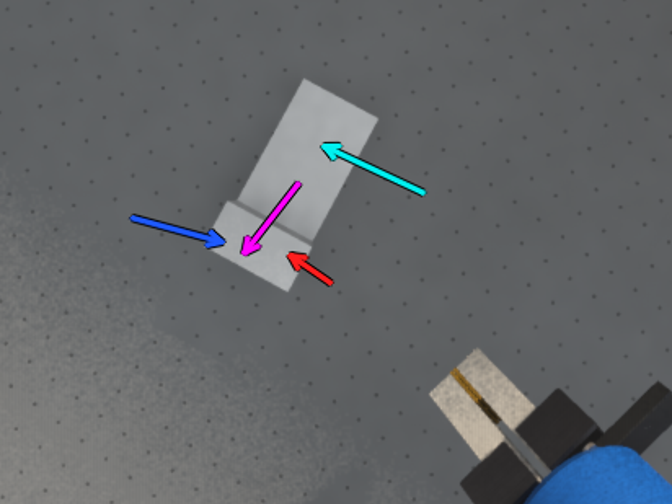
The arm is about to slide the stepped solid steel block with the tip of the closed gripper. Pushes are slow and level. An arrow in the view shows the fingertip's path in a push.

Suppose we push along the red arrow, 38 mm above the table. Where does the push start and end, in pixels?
From (330, 282) to (290, 255)

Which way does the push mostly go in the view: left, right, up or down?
left

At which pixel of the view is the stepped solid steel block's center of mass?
(281, 207)

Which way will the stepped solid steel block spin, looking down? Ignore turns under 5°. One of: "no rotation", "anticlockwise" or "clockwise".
clockwise
